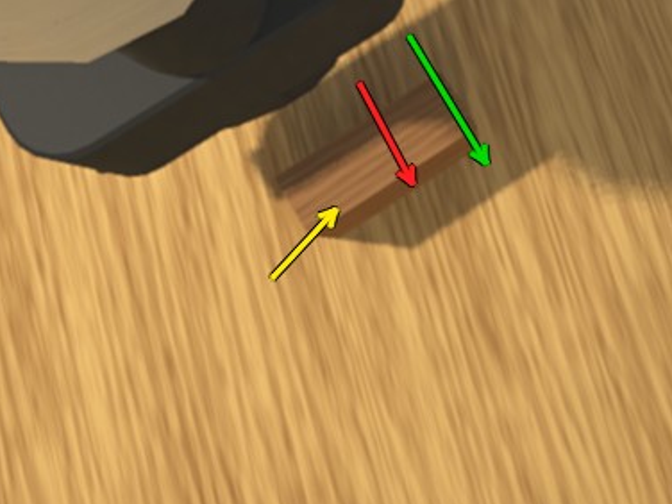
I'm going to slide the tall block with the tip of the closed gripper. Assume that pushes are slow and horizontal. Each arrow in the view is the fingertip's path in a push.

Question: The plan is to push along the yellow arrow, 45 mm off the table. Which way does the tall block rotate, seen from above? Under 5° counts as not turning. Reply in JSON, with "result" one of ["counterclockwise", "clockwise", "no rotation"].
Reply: {"result": "no rotation"}
